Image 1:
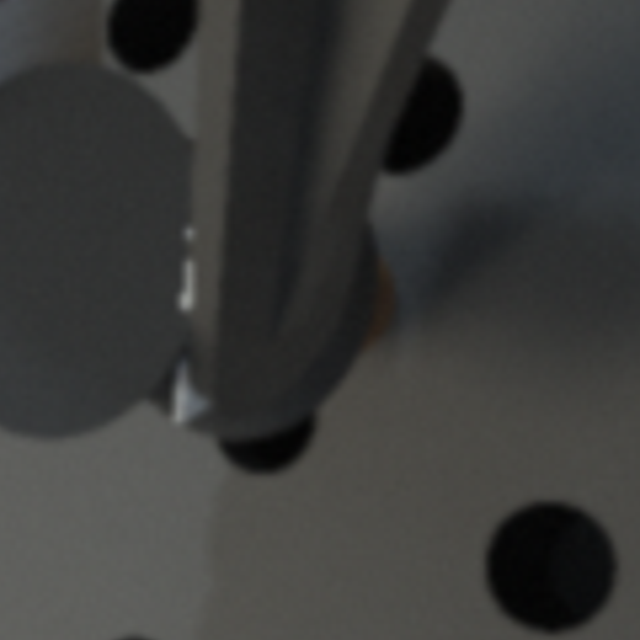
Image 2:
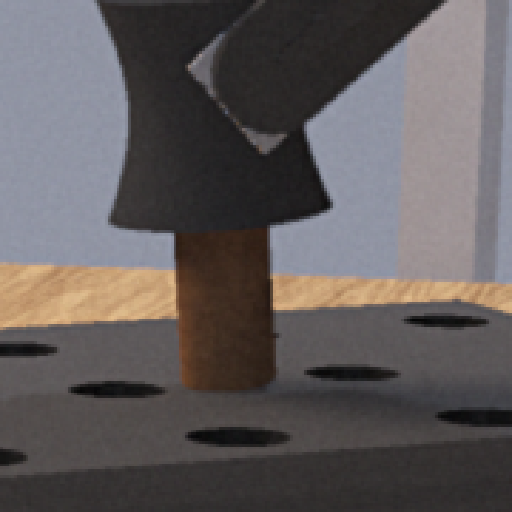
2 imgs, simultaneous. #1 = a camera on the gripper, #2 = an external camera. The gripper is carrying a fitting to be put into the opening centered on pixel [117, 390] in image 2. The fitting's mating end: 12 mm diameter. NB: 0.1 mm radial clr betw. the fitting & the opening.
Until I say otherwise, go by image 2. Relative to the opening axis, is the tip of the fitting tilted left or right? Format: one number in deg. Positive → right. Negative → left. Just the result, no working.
5
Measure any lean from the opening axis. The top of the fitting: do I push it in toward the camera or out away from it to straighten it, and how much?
Out away from the camera, 2 degrees
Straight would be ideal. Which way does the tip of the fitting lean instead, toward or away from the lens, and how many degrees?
Away from the lens, 2°
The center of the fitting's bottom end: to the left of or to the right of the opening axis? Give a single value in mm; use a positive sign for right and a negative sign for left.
13.9
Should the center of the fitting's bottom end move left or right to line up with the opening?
left
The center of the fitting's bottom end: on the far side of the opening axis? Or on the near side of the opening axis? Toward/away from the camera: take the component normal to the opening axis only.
far side
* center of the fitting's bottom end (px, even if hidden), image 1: [342, 300]
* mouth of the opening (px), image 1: [264, 416]
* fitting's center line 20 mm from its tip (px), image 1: [242, 284]
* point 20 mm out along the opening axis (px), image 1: [165, 396]
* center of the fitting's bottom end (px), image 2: [229, 381]
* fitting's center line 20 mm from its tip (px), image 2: [220, 223]
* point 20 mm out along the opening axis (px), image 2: [120, 229]
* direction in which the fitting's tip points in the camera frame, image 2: [0.09, 0.95, 0.31]
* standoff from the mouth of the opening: 0.7 mm
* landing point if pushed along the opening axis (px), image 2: [228, 386]
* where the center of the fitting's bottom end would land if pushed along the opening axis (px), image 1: [345, 301]
